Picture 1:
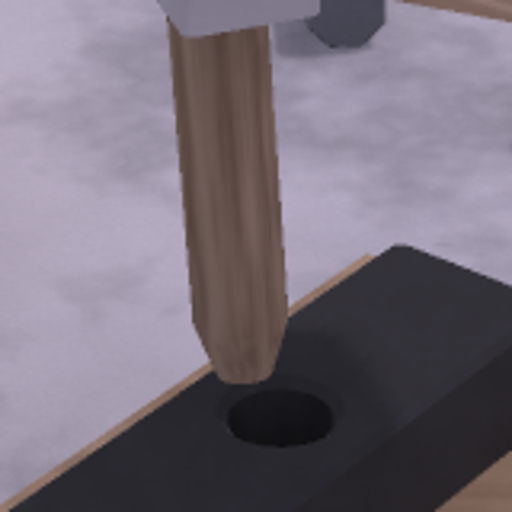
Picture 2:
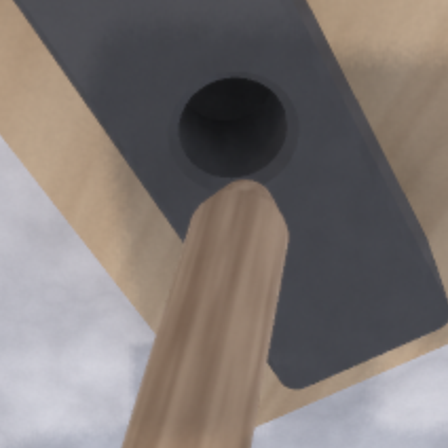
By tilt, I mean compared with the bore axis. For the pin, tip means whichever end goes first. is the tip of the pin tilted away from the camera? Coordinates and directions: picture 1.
no
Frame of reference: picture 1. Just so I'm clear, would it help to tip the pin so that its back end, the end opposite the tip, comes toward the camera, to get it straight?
Yes
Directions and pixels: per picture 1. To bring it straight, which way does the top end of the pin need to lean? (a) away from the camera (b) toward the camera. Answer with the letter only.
b
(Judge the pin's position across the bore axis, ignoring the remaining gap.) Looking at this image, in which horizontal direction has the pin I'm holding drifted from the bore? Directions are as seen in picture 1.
To the left.
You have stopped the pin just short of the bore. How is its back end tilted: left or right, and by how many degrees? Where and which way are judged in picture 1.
Left, 4°
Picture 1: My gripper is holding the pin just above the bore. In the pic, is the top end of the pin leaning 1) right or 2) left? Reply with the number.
2
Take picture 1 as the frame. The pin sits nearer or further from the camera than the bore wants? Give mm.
Nearer, 3 mm.
